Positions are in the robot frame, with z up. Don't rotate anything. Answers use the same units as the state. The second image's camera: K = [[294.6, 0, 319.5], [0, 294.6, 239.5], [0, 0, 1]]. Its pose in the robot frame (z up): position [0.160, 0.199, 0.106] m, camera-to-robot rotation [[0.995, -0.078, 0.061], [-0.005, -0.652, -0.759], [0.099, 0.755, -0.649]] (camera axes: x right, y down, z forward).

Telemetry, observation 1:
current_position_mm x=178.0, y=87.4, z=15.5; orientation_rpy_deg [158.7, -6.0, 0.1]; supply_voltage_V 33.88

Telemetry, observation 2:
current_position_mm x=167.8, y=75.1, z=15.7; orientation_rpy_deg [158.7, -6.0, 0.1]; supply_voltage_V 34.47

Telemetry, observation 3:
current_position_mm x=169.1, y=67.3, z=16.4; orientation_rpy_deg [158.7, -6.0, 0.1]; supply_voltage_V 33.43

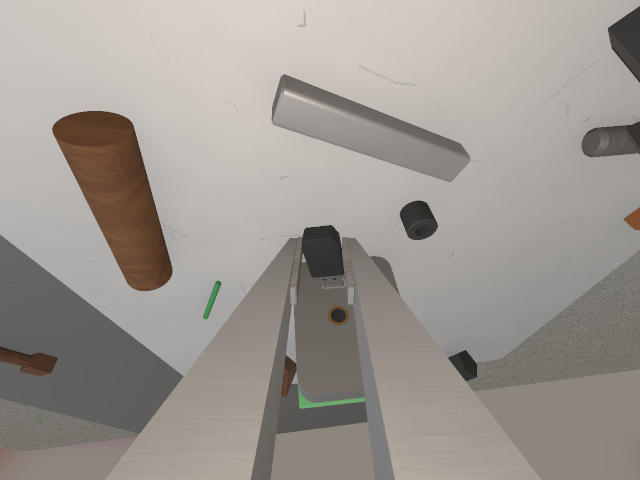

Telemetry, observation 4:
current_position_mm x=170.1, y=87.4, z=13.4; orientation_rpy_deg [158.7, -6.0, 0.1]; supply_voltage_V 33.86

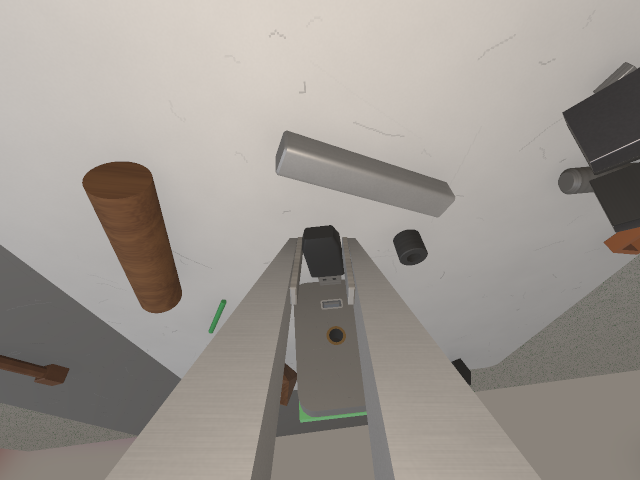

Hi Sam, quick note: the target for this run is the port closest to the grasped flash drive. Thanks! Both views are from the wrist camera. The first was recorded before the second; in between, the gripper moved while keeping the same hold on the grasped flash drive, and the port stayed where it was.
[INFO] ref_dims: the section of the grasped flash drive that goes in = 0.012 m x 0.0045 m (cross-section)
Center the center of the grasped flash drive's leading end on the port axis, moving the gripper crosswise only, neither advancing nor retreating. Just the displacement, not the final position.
x=1.8, y=0.0, z=-3.5
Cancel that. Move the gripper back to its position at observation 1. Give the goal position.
x=178.0, y=87.4, z=15.5
